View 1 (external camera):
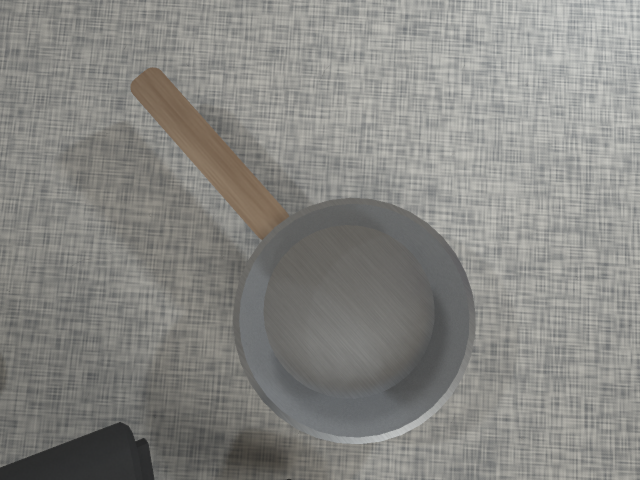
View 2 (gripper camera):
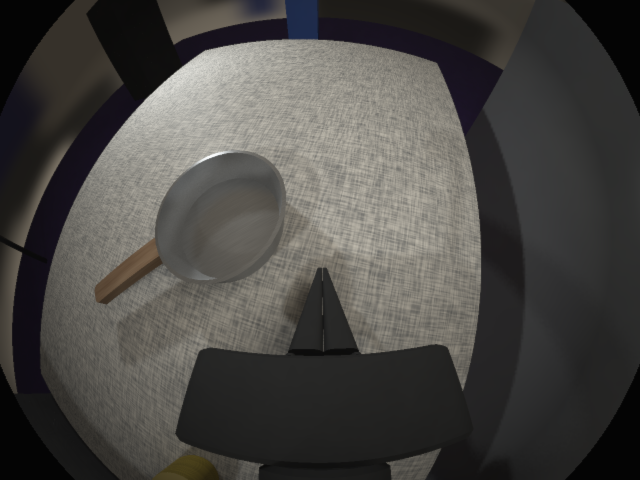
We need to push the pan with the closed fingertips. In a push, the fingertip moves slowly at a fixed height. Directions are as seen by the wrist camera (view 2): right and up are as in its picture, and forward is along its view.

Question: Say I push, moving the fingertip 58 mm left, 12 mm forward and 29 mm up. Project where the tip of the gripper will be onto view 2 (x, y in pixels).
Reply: [256, 238]

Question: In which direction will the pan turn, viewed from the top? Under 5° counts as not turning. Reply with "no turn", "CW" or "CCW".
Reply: no turn
